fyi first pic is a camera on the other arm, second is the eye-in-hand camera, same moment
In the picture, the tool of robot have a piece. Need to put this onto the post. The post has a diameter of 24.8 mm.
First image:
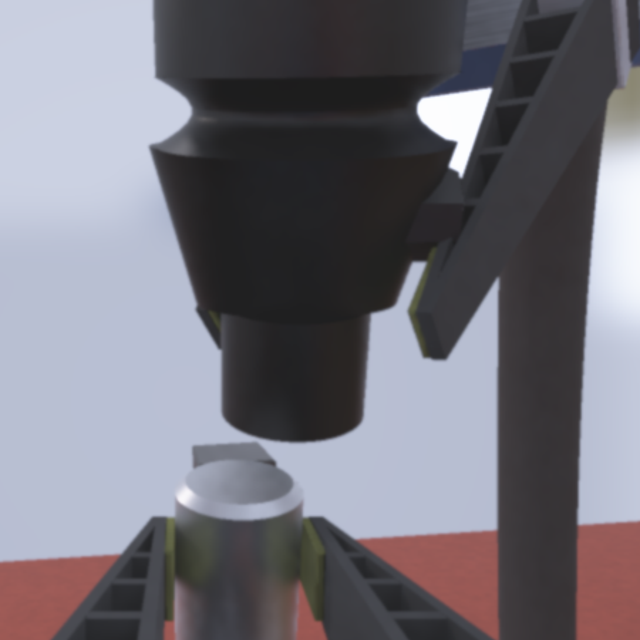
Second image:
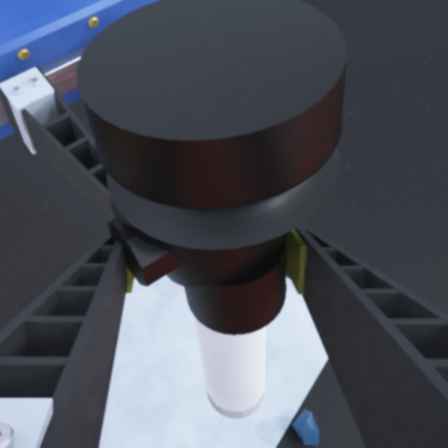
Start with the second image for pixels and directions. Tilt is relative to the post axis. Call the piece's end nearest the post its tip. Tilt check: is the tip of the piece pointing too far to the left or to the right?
right
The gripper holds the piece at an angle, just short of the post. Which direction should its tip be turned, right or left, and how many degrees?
Left, 1.8 degrees
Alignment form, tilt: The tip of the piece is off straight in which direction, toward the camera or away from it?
The tip is off straight by 4.4° toward the camera.
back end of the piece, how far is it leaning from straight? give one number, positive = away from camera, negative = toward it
+4.4°
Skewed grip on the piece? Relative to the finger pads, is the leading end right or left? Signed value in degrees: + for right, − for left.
8.5
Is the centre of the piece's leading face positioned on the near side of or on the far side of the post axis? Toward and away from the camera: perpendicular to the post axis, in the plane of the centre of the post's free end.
near side
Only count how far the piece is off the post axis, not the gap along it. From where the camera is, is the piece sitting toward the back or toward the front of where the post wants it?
front
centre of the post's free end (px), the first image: [239, 480]
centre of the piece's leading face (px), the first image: [291, 412]
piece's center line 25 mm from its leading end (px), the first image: [295, 300]
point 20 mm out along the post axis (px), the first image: [241, 381]
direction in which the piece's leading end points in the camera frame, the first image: [0.02, 0.92, 0.39]
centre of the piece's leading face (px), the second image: [235, 290]
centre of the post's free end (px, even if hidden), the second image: [223, 233]
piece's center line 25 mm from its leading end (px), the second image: [229, 238]
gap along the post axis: 6.2 mm
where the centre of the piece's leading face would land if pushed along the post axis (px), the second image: [236, 300]
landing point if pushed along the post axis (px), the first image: [290, 439]
